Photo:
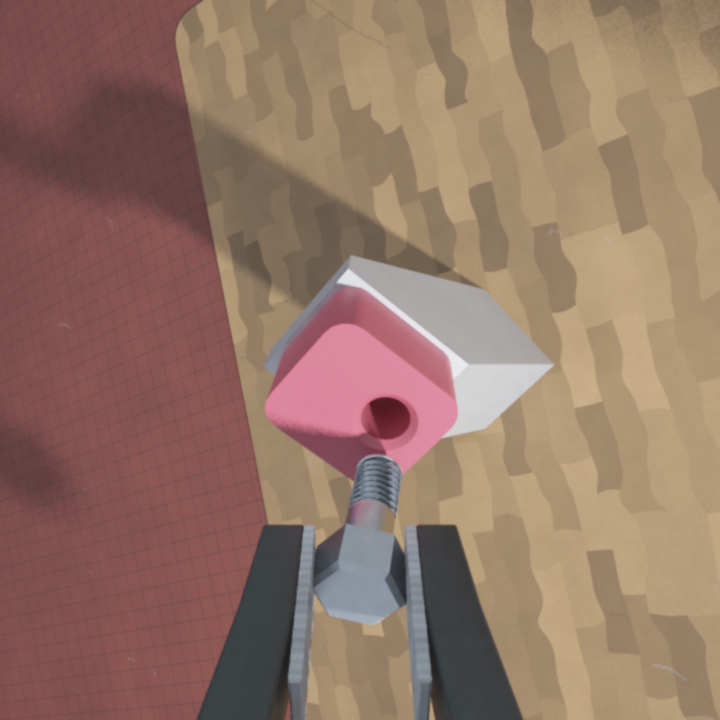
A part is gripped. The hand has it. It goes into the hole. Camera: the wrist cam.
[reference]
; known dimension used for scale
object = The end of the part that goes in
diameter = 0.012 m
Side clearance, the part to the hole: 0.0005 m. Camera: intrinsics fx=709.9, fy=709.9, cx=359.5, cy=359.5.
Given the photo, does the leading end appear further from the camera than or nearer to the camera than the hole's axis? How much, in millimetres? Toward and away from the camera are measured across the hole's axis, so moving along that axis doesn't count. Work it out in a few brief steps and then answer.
Leading end at (379, 470), hole at (385, 422)
Gap along the axis ≈ 6.3 mm
Pushed straight in, it lands at (380, 456)
Its miss has a component of 33.8 px further from the camera
Scale that way ≈ 3.23 px/mm
Offset = 33.8 / 3.23 = 10.5 mm
Answer: Further, 10.5 mm

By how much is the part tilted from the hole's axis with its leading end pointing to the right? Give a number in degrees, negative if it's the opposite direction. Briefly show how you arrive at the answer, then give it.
Leading end at (379, 470)
30 mm back along its center line: (362, 562)
If it were straight, that would be at (376, 549)
The difference has a component of 13.7 px to the left
At about 4.52 px/mm, that's 13.7 / 4.52 = 3.0 mm
Its tail end leans asin(3.0 / 30) = 6° that way, so its leading end points to the right
Answer: 6

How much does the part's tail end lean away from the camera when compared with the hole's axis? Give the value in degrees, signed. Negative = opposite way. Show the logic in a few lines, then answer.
Leading end at (379, 470)
30 mm back along its center line: (362, 562)
If it were straight, that would be at (376, 549)
The difference has a component of 15.8 px further from the camera
At about 3.5 px/mm, that's 15.8 / 3.5 = 4.5 mm
Its tail end leans asin(4.5 / 30) = 9° that way, so its leading end points nearer to the camera
Answer: 9

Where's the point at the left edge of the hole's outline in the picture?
(360, 421)

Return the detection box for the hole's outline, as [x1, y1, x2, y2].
[360, 400, 410, 443]

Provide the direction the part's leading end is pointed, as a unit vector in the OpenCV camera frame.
[0.15, -0.56, 0.81]

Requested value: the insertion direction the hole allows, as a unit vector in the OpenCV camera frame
[0.05, -0.44, 0.90]
